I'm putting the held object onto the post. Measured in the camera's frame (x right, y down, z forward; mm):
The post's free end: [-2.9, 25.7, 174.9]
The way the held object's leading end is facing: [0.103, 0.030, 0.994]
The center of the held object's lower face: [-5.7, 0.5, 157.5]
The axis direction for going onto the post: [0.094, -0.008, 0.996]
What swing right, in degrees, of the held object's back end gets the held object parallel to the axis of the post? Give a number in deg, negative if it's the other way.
1

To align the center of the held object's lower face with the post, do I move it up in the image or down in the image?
down

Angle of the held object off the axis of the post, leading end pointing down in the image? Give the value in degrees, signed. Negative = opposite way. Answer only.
2

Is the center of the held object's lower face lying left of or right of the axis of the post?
left
